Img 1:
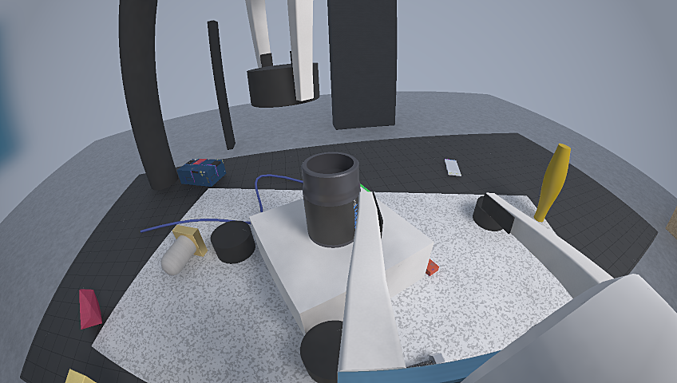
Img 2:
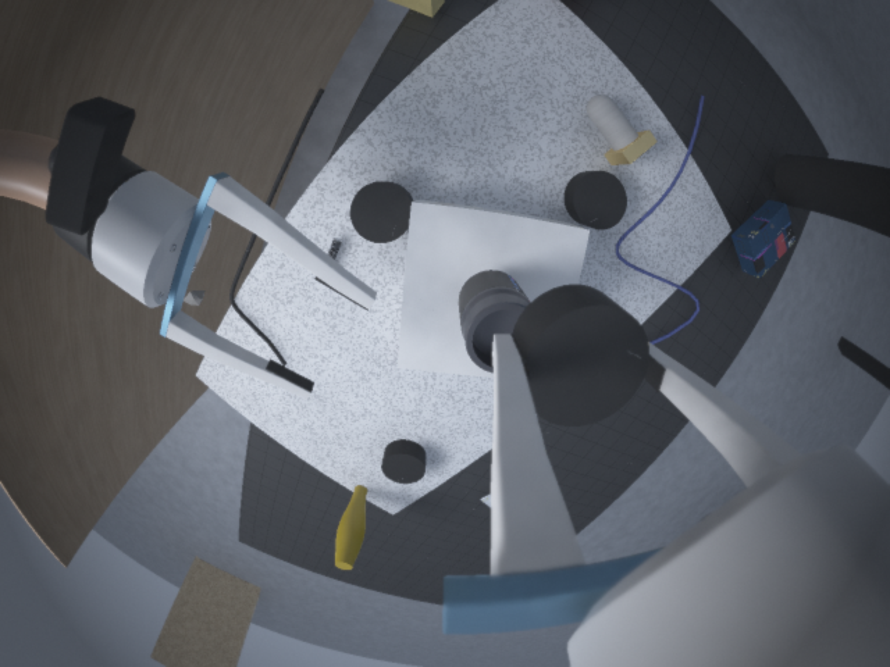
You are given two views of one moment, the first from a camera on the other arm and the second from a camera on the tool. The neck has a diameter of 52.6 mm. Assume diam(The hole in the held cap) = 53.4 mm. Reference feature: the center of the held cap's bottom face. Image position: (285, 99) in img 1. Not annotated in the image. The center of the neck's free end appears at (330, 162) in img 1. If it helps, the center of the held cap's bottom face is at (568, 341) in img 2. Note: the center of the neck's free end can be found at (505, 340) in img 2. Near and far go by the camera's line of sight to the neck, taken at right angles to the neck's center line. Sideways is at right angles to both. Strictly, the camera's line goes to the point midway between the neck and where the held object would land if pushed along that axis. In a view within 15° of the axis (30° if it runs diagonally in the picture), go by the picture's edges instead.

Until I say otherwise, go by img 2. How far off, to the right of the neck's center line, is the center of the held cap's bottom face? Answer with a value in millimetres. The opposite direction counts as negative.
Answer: 31.0
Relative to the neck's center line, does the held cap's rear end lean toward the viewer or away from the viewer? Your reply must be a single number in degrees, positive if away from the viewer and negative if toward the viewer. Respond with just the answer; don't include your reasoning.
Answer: 0
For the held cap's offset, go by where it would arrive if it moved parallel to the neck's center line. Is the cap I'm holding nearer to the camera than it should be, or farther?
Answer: It's nearer than it should be.
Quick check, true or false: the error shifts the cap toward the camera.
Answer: True
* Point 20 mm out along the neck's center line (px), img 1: (328, 142)
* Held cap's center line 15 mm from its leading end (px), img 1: (283, 81)
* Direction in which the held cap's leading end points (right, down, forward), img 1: [0.04, 0.85, 0.53]
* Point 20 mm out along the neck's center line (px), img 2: (510, 354)
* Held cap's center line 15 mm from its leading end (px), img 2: (579, 356)
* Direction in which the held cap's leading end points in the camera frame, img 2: [0.00, -0.41, 0.91]
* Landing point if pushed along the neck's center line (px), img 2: (538, 300)
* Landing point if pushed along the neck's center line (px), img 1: (293, 165)
